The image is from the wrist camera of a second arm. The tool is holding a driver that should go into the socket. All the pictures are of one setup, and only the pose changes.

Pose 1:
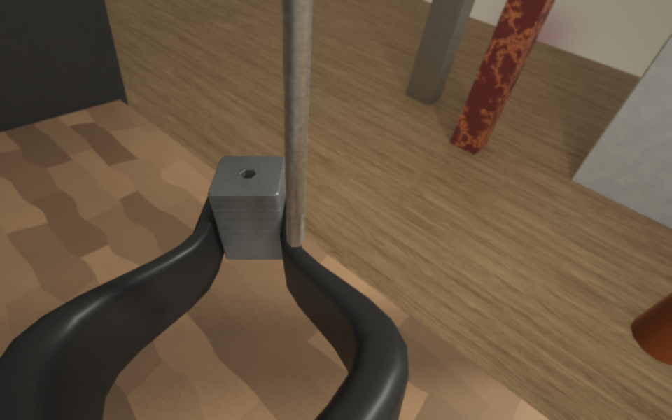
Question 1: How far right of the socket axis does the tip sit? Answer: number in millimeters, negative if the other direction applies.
8.2
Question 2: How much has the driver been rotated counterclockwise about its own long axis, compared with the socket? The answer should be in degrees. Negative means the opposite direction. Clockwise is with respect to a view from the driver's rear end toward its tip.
8
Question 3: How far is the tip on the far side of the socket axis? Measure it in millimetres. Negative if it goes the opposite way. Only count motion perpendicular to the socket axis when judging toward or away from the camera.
-28.5
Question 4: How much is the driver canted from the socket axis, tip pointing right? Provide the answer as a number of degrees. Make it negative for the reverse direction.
-3
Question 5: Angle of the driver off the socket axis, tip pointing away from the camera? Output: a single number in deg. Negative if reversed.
7
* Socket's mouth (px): [248, 173]
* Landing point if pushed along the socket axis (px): [296, 248]

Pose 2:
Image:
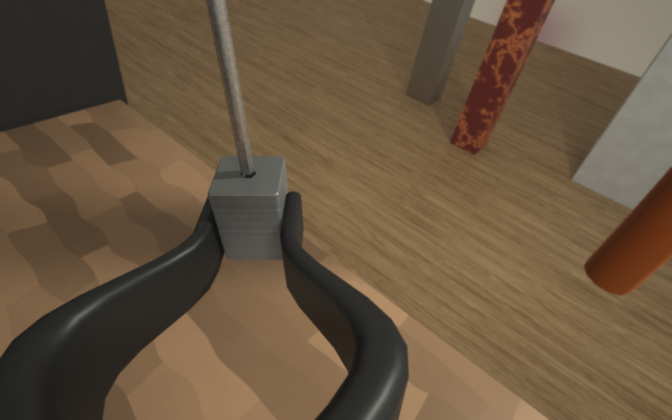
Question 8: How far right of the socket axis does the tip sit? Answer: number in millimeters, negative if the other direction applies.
0.0
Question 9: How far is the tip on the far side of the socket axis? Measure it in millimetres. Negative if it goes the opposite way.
0.0
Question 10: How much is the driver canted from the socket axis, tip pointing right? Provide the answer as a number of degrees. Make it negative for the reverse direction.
0
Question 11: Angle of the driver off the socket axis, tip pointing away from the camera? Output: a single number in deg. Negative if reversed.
0
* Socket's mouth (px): [248, 173]
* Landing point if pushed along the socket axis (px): [248, 173]

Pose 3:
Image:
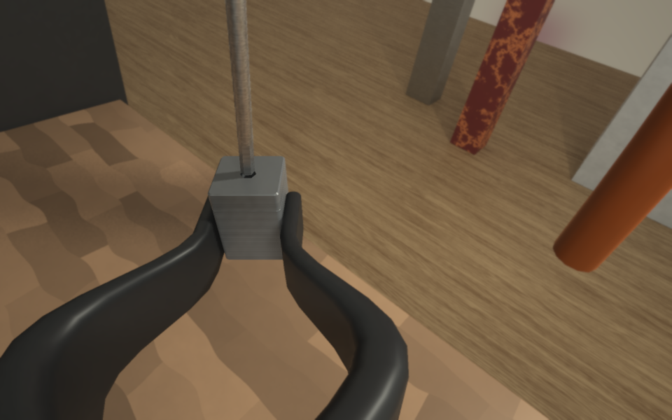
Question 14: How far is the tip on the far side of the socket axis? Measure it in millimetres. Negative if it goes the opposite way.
-0.1
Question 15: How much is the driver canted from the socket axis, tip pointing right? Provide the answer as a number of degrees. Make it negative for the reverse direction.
-5
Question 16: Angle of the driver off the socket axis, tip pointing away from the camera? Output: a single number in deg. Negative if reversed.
10
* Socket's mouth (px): [248, 173]
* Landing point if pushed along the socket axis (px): [248, 173]

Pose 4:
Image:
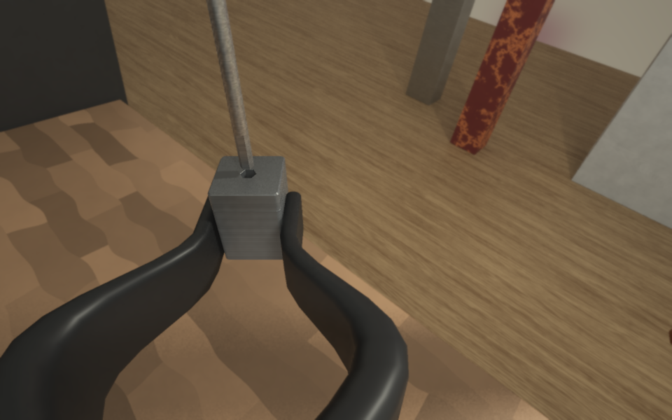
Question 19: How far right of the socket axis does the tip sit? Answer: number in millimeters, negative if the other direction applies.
0.1
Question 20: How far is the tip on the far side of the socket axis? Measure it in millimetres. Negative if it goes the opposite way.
0.1
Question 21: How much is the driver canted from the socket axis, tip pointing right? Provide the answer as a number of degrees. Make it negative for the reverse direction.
0
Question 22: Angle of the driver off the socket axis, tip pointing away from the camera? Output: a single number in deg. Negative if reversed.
0
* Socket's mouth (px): [248, 173]
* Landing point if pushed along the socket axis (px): [248, 173]

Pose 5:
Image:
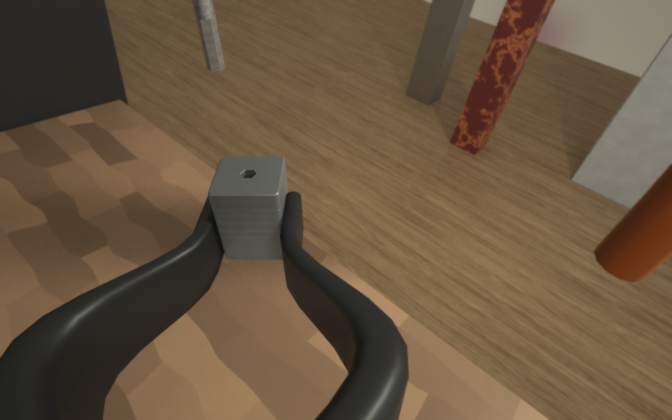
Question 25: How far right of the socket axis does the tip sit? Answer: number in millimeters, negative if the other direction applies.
-2.4
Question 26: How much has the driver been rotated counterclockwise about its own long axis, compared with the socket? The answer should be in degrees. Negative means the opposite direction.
11
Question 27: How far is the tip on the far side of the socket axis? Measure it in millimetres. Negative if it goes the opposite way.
-2.0
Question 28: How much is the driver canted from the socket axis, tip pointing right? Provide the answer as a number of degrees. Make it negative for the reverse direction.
0
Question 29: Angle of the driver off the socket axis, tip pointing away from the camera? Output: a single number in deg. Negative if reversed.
0
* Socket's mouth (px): [248, 173]
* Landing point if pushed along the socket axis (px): [239, 179]
